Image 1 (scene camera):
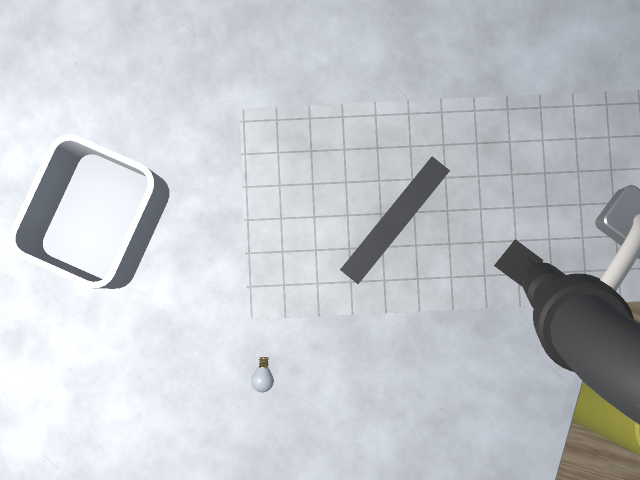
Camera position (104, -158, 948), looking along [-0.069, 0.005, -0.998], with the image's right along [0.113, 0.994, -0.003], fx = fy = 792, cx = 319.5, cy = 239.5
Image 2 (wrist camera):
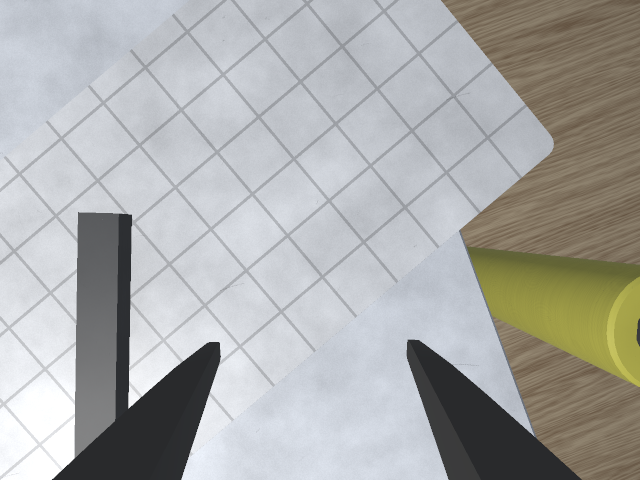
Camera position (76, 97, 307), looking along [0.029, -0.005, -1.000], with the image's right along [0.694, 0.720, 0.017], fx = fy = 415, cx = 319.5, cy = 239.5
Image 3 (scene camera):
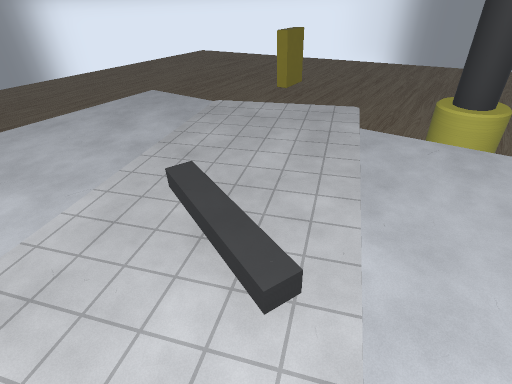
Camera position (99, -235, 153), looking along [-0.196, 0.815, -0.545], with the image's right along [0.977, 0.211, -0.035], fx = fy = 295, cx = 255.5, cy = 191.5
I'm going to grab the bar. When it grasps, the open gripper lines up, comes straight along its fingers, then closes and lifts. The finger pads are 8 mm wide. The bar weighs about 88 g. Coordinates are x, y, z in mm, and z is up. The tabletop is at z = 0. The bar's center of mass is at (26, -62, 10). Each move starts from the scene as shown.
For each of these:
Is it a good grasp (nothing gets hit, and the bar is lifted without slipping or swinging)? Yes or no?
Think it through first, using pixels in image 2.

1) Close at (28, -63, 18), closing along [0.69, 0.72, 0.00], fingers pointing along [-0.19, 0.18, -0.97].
Open fingertips: (49, 340) and (147, 339)
Their height above the table: 18 mm
Way in: clear.
The fingers overlap it by 4 mm from their tips.
Width at the pads: 27 mm
Once gripped, the pads press on it head-on.
Weight: about 88 g
Center of mass: (103, 334)
The pads can hold that.
Answer: Yes

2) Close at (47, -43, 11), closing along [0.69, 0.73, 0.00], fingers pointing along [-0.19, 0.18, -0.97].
Open fingertips: (94, 337) and (189, 335)
Their height above the table: 11 mm
Way in: a finger hits the bar at (88, 348).
Answer: No

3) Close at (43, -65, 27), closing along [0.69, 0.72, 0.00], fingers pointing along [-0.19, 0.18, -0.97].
Open fingertips: (56, 361) and (156, 360)
Their height above the table: 27 mm
Way in: clear.
Between the pads: nothing. They close 5 mm short of it.
Answer: No
